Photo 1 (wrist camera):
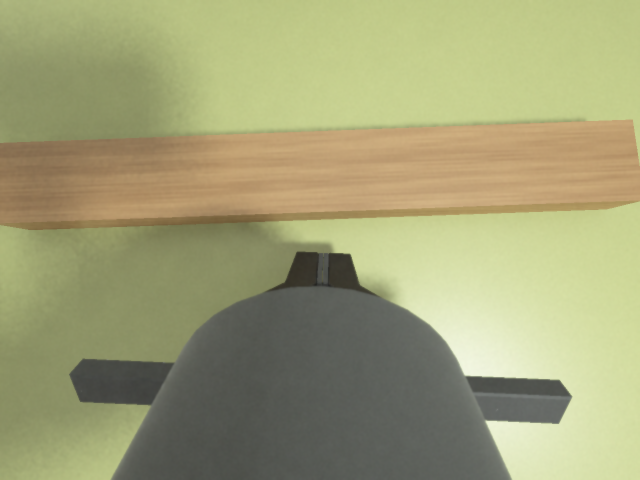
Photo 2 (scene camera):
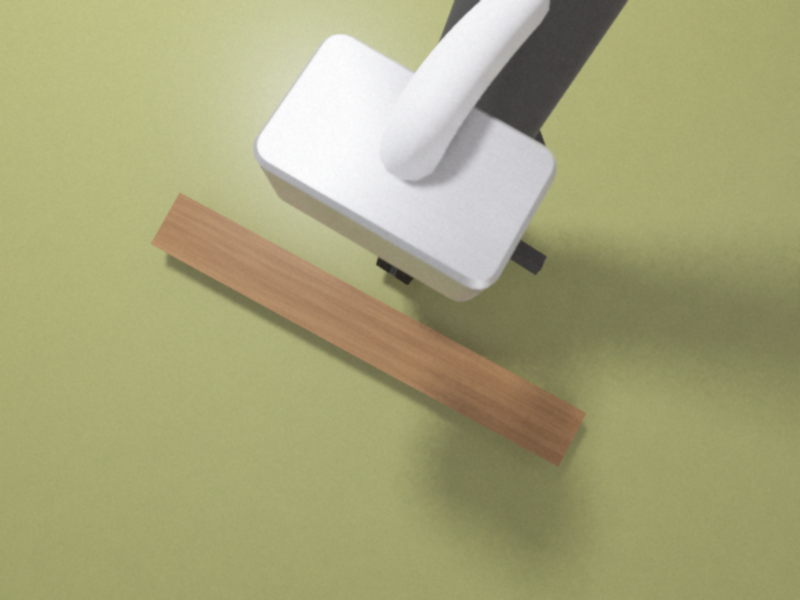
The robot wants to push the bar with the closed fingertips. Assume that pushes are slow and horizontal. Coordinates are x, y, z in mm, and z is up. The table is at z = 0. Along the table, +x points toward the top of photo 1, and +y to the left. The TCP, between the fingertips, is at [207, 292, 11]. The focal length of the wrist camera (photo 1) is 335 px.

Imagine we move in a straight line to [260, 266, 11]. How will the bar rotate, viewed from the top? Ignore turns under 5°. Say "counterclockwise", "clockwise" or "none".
counterclockwise
